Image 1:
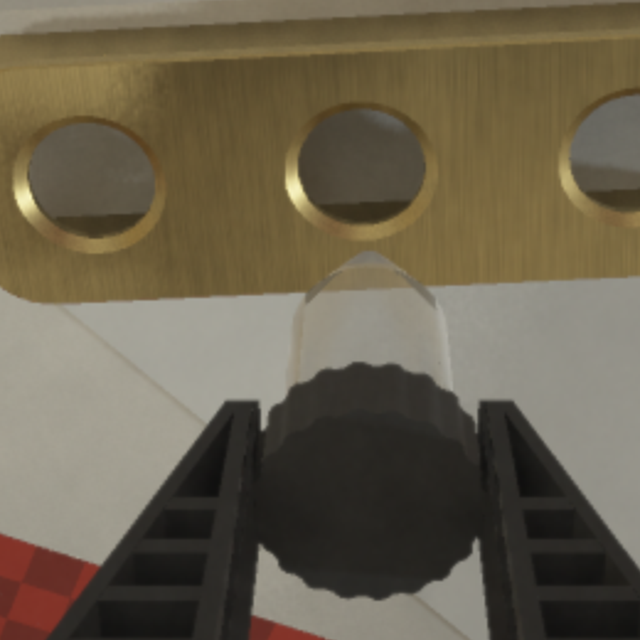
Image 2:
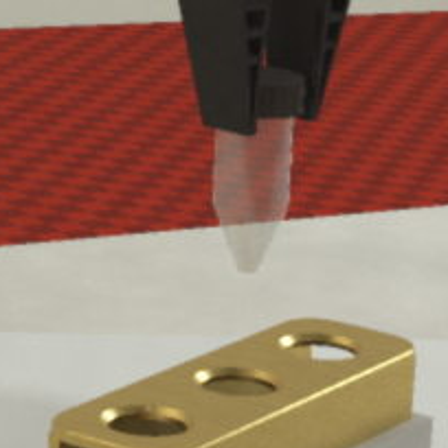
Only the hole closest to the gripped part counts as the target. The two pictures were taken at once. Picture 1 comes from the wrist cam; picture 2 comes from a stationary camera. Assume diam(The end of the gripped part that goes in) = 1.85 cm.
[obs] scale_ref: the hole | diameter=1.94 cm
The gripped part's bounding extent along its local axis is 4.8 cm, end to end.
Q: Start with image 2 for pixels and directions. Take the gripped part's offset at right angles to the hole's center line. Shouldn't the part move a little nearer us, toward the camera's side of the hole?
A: Yes
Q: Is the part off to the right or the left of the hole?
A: It's off to the right.
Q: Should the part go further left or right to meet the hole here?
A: left
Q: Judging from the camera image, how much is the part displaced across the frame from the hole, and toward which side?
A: 0.7 mm toward the right
